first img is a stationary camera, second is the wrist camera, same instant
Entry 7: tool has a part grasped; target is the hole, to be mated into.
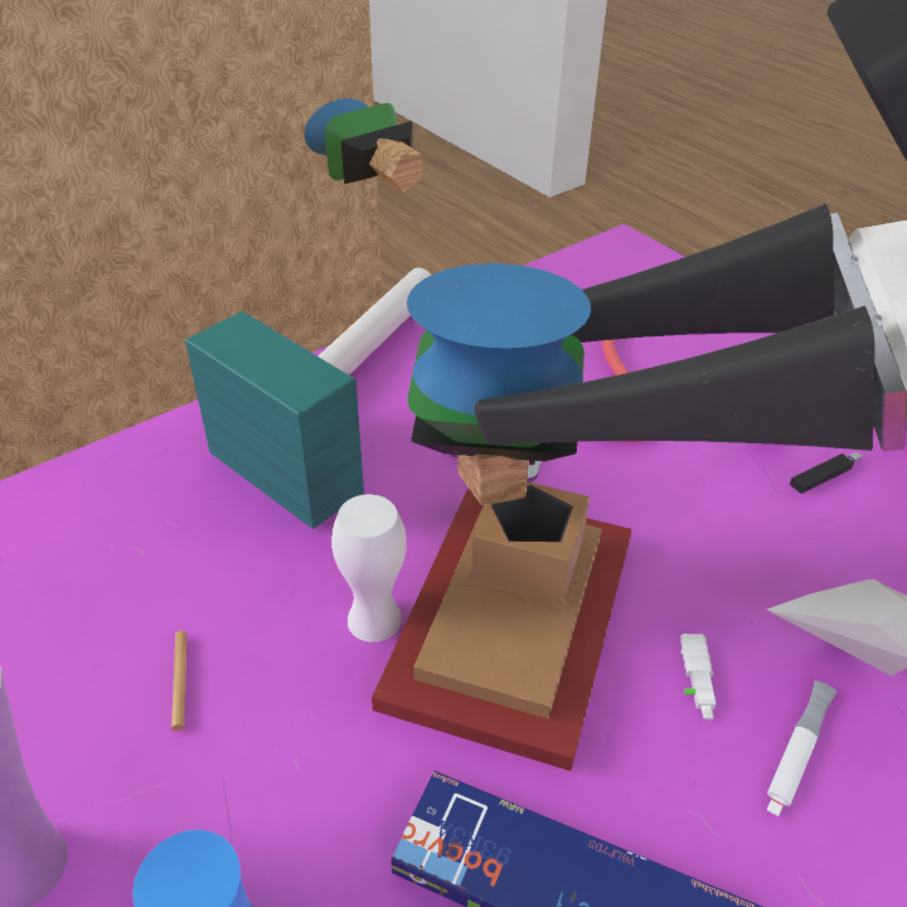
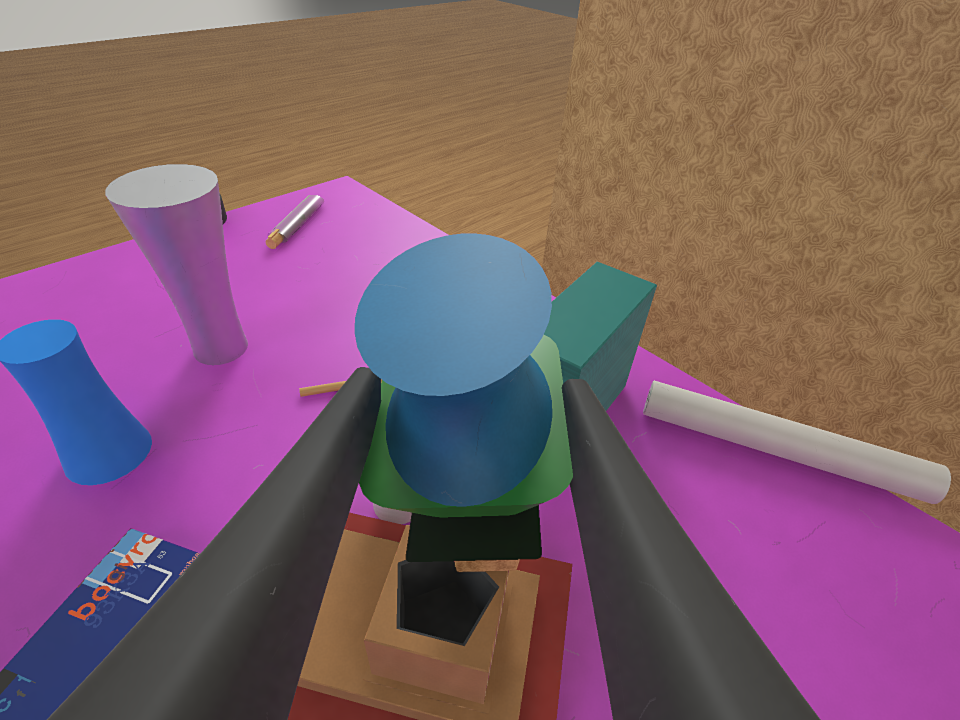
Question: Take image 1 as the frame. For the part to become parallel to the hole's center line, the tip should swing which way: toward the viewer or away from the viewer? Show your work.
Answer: Tip at [496, 479]
50 mm back along its center line: [497, 389]
If it were straight, that would be at [503, 376]
The difference has a component of 11.9 px toward the viewer
At about 1.76 px/mm, that's 11.9 / 1.76 = 6.8 mm
Its top leans asin(6.8 / 50) = 8° that way, so its tip points away from the viewer
Final answer: Toward
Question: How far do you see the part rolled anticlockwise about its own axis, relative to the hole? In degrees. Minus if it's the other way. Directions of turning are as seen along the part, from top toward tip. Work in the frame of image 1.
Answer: 11
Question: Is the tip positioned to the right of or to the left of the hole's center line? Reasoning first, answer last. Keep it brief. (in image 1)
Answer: Tip at [496, 479], hole at [532, 515]
Gap along the axis ≈ 5.1 mm
Pushed straight in, it lands at [495, 488]
Its miss has a component of 39.3 px to the left
Scale that way ≈ 2.59 px/mm
Offset = 39.3 / 2.59 = 15.2 mm
Final answer: Left
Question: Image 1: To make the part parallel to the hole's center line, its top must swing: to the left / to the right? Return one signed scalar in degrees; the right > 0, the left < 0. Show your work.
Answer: Tip at [496, 479]
50 mm back along its center line: [497, 389]
If it were straight, that would be at [503, 376]
The difference has a component of 4.4 px to the left
At about 2.86 px/mm, that's 4.4 / 2.86 = 1.5 mm
Its top leans asin(1.5 / 50) = 2° that way, so its tip points to the right
Final answer: 2
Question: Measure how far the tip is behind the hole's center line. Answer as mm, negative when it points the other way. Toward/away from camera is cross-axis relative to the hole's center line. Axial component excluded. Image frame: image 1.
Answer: 12.8
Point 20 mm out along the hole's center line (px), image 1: [536, 477]
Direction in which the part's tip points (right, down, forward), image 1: [0.03, 0.64, 0.76]
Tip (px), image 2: [487, 536]
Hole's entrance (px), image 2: [443, 590]
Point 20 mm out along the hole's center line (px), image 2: [443, 556]
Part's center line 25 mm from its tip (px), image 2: [480, 487]
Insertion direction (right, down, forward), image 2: [-0.05, 0.75, 0.67]
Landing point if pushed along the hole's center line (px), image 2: [486, 545]
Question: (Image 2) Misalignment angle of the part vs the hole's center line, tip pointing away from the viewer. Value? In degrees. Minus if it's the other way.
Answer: -2
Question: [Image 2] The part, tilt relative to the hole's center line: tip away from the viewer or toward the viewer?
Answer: Toward
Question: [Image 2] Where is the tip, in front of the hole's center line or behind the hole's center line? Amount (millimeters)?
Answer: 15.5 mm behind
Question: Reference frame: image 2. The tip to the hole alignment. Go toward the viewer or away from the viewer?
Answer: Toward
